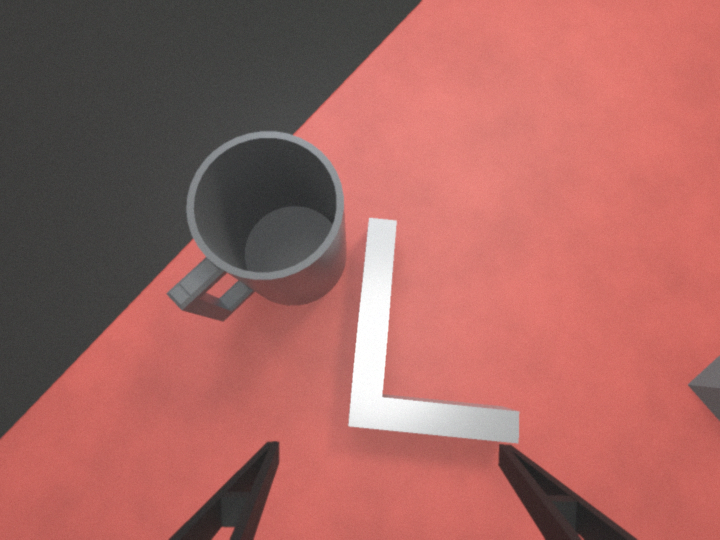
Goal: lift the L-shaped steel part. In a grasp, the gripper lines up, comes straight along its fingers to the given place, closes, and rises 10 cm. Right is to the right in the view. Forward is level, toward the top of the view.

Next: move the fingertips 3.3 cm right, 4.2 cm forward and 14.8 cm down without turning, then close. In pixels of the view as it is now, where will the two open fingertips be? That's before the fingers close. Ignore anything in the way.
[366, 339] and [468, 340]

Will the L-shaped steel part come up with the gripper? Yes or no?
No

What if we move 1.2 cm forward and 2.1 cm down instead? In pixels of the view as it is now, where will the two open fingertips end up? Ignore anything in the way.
[290, 405] and [477, 408]

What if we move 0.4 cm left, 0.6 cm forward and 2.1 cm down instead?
[279, 422] and [468, 424]
